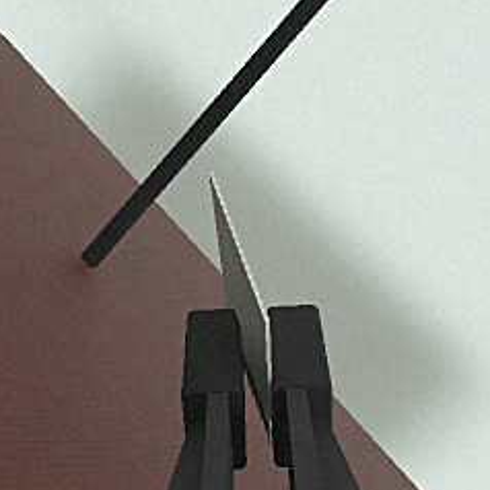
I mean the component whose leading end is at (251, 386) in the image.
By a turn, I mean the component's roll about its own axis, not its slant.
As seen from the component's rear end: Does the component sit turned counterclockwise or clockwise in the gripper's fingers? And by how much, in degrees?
16° counterclockwise
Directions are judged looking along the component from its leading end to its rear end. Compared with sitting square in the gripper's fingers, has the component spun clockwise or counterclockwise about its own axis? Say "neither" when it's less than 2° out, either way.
clockwise
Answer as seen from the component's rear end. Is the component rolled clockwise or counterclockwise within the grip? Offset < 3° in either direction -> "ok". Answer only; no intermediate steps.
counterclockwise
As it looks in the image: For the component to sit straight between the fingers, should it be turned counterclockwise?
no
